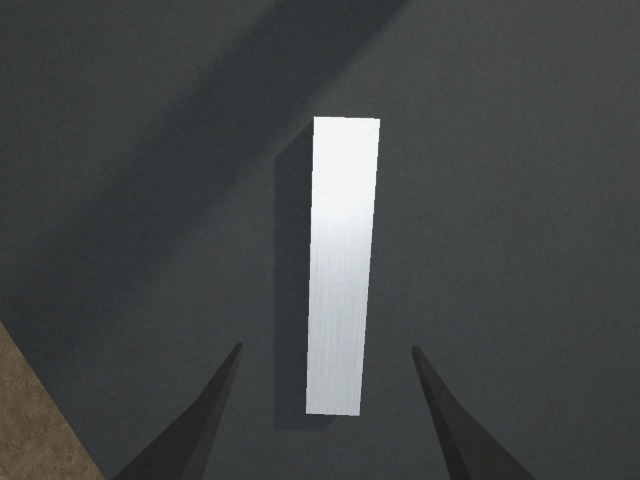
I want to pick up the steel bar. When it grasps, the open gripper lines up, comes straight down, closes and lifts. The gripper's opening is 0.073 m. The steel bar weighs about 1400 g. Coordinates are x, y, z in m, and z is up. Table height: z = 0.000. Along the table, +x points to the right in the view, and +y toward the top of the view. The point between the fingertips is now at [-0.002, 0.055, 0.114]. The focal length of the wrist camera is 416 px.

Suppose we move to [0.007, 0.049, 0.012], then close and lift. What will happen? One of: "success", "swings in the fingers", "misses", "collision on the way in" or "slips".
success

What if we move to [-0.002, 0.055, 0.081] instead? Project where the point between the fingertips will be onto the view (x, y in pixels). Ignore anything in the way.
[328, 315]

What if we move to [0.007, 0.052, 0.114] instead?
[348, 354]

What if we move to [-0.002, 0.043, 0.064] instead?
[327, 321]

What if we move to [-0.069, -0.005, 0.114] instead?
[186, 458]

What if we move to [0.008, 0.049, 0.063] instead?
[346, 310]

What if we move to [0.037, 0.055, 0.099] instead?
[412, 333]

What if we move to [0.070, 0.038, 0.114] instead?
[491, 384]

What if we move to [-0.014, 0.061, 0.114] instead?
[300, 336]
